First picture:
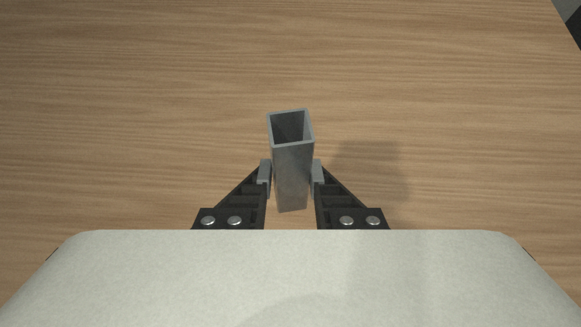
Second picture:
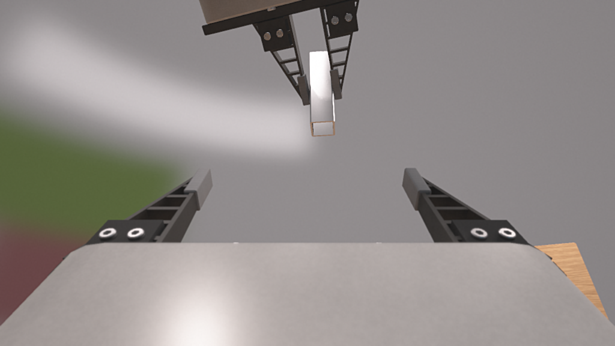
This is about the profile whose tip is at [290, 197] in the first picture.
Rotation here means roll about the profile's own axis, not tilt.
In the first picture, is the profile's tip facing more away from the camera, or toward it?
away

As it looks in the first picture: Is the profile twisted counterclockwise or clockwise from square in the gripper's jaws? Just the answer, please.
counterclockwise

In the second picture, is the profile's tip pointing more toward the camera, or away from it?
toward

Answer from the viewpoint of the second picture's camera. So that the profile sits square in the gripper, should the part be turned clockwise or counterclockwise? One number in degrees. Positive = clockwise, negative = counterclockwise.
-9.6
